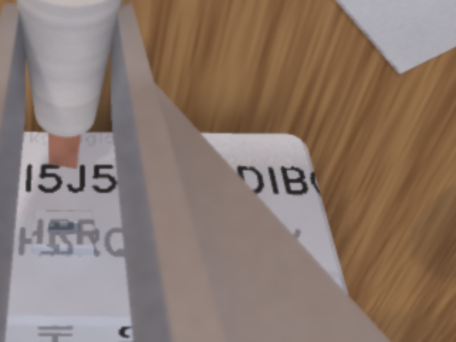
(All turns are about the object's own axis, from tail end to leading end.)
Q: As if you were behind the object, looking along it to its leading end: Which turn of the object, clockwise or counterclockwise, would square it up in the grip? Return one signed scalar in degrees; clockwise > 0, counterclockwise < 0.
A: -11
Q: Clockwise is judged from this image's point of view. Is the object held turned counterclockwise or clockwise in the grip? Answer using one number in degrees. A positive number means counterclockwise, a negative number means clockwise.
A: -11
